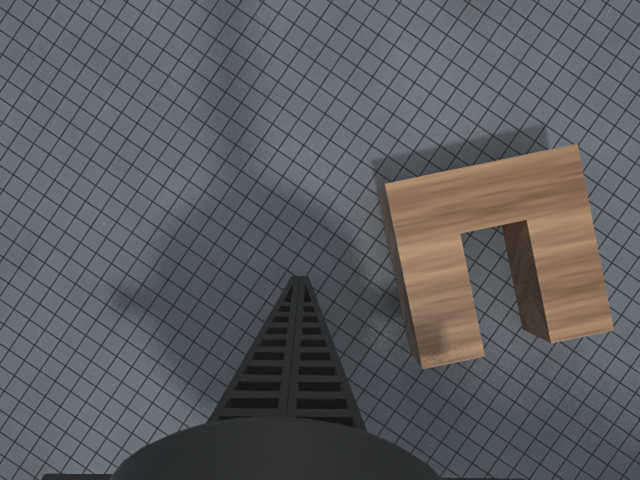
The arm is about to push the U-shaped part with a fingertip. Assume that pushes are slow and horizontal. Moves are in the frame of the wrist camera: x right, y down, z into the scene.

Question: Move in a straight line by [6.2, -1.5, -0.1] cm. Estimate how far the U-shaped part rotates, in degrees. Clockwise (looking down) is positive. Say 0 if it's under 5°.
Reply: 0

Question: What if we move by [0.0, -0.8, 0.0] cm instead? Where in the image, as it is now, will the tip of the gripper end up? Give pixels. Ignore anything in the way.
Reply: [300, 268]

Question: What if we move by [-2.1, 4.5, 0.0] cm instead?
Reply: [250, 392]

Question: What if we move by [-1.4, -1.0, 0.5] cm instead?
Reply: [268, 261]

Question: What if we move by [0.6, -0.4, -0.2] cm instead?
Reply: [314, 277]
